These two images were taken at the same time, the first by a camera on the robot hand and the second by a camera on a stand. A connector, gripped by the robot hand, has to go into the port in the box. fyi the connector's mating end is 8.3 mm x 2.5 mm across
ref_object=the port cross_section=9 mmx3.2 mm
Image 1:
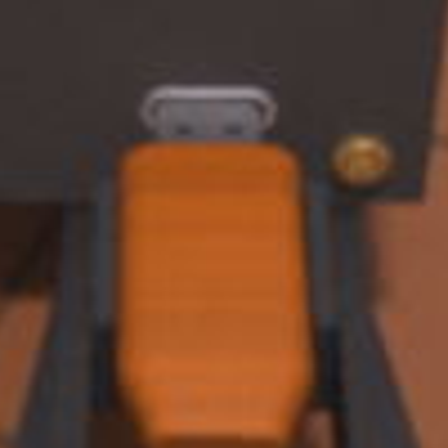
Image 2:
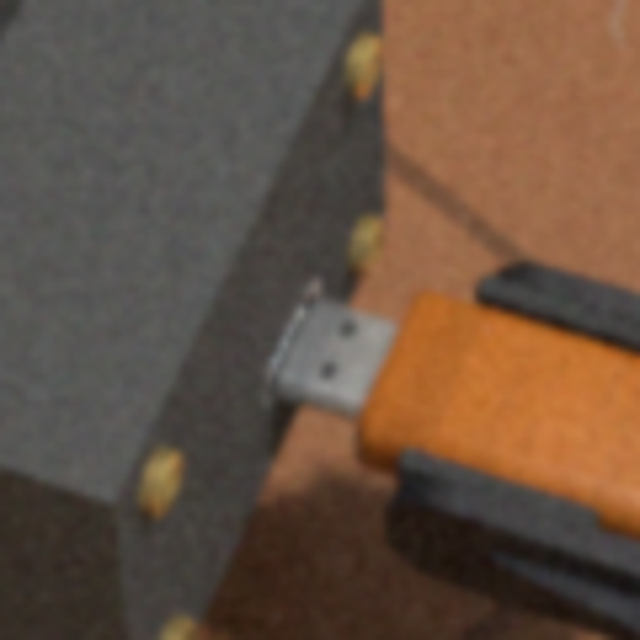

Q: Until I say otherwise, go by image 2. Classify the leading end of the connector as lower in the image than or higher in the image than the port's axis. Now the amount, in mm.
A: 0.1 mm lower

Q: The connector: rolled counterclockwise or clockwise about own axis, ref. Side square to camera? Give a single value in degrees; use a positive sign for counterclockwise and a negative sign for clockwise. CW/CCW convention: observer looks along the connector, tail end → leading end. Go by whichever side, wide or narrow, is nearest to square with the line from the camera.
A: -31

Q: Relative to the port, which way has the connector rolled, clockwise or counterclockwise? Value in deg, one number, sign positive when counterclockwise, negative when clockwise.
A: 0
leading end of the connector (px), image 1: (207, 112)
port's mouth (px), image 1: (208, 111)
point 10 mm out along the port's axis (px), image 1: (211, 201)
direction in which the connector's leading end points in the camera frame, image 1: [0.01, -0.64, 0.77]
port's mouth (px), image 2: (292, 343)
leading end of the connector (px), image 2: (293, 345)
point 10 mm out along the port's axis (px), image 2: (427, 387)
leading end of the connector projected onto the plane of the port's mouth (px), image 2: (291, 345)
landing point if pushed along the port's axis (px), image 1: (207, 111)
